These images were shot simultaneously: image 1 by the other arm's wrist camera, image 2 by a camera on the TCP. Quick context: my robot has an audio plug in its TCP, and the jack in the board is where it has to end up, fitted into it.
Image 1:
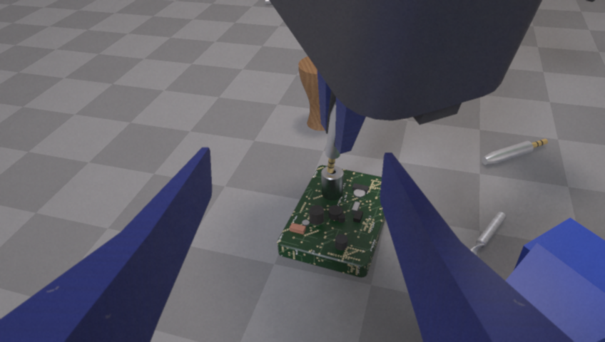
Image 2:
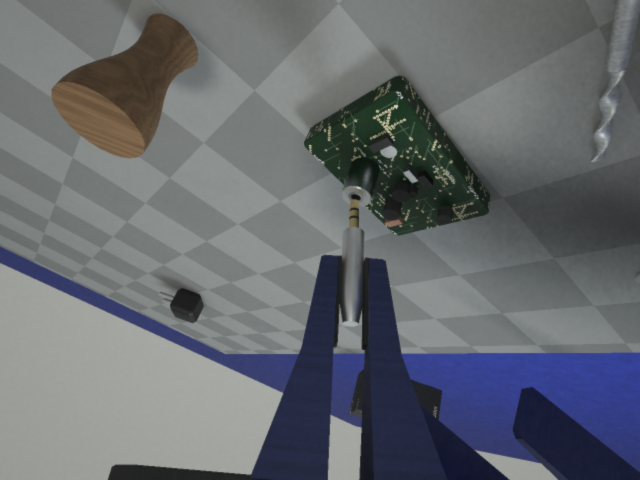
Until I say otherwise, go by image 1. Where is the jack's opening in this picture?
(332, 171)
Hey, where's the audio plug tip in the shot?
(330, 171)
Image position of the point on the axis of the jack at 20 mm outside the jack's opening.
(332, 140)
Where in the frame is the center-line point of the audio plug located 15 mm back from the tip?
(333, 152)
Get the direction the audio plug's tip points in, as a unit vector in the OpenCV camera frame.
[-0.05, 0.63, 0.77]
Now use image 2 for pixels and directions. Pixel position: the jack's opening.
(355, 197)
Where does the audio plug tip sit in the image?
(354, 201)
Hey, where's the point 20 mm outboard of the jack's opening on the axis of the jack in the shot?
(341, 241)
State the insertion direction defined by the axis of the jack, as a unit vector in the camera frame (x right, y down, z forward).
[0.29, -0.81, 0.50]
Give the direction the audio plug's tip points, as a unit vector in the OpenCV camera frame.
[0.07, -0.85, 0.52]
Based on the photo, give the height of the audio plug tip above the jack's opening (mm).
0.9 mm
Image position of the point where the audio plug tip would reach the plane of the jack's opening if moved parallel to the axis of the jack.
(355, 199)
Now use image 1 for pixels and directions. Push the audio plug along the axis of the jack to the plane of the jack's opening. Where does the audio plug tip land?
(330, 172)
